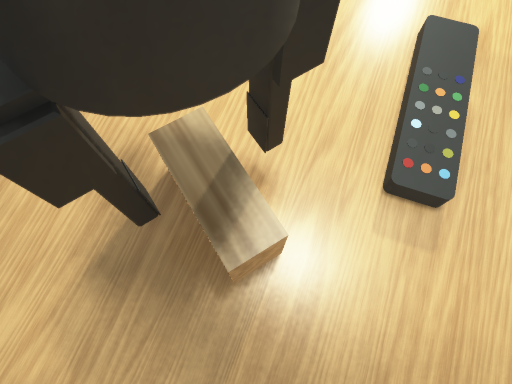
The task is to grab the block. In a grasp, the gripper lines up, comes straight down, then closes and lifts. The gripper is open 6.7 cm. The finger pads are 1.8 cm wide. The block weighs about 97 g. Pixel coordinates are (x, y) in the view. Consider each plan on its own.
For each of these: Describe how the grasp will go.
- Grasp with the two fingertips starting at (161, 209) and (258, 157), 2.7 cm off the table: It's held firmly, and lifts cleanly.
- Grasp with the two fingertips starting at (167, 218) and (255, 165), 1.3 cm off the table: It's held firmly, and lifts cleanly.
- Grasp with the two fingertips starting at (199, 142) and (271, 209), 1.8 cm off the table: A finger hits the block on the way in.
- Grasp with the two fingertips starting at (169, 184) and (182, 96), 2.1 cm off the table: A finger hits the block on the way in.
